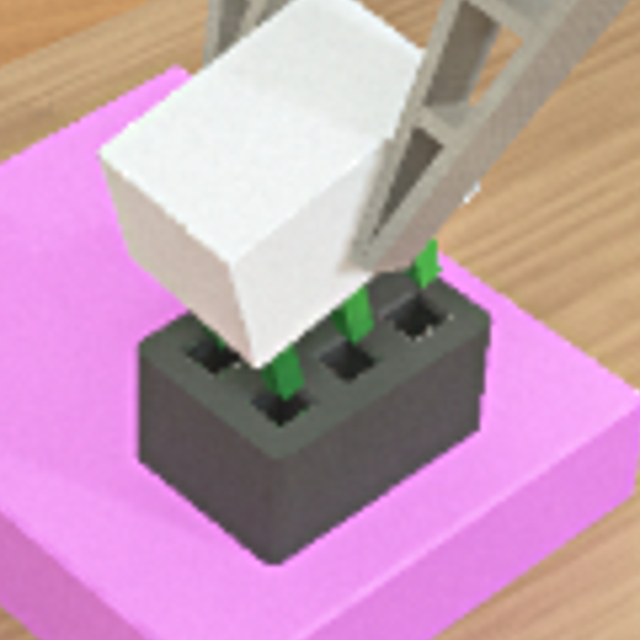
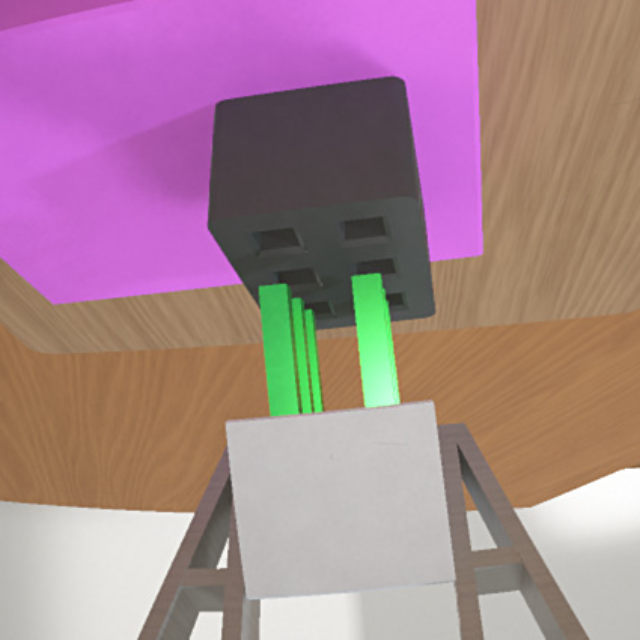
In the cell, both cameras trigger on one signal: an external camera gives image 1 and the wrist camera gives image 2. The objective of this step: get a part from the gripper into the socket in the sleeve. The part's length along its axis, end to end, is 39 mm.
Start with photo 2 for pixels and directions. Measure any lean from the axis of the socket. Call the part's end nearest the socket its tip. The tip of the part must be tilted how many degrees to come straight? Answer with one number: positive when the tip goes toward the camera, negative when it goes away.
-15°

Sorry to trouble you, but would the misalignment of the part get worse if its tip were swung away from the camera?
No

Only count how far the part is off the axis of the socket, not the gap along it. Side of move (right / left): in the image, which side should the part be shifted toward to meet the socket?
Right

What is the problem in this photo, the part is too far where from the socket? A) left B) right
A

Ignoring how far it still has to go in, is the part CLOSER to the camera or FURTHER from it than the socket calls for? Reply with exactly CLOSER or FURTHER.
CLOSER

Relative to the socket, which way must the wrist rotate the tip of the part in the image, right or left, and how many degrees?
Right, 3 degrees
